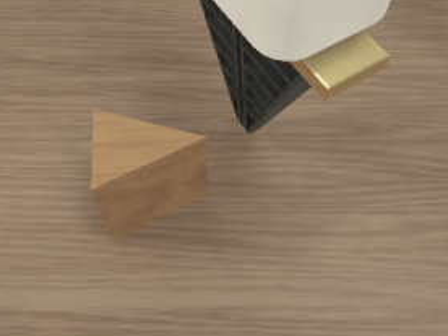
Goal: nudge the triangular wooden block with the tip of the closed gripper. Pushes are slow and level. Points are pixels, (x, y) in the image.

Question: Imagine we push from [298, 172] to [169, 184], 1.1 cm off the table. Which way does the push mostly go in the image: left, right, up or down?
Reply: left

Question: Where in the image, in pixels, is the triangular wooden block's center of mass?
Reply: [137, 174]

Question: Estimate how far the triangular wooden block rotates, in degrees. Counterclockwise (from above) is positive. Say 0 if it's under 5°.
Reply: 0
